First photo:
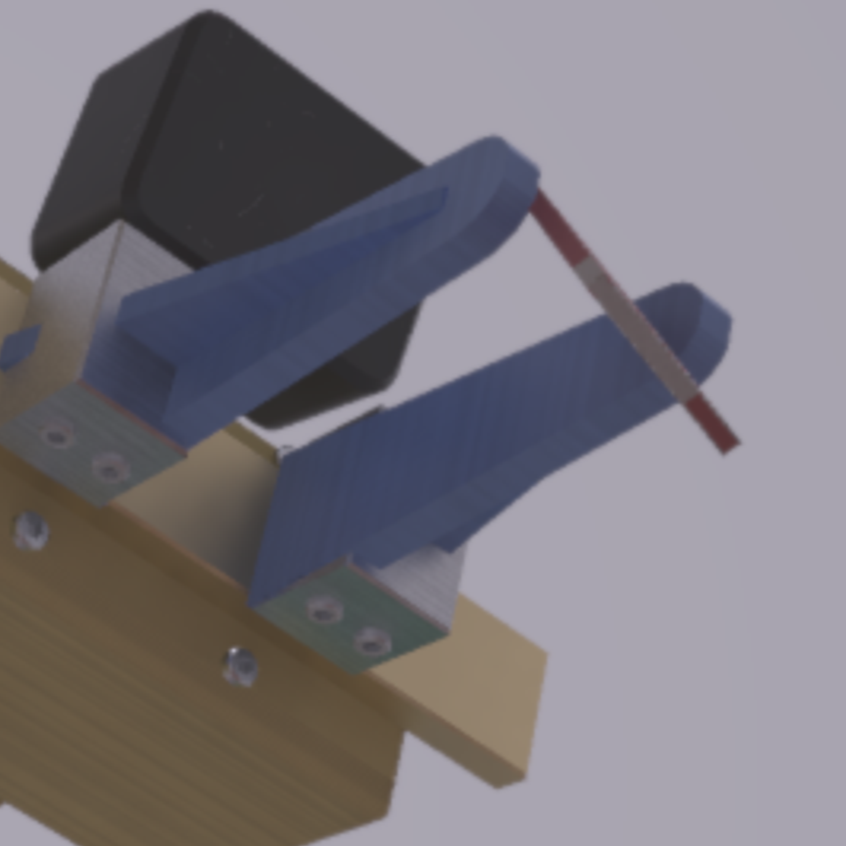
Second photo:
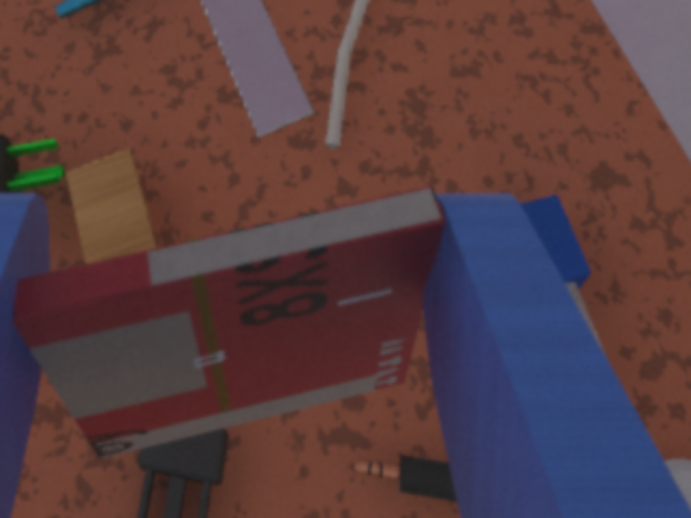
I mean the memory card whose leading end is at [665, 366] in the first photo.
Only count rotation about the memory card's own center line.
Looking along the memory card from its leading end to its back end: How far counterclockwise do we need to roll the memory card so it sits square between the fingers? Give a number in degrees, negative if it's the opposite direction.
+11.1
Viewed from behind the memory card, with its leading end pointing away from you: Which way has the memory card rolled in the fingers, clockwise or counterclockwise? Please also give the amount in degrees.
counterclockwise, 11.1°
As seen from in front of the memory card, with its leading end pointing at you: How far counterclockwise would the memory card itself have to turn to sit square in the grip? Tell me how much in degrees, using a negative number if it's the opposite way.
+11.1
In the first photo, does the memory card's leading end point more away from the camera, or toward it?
toward
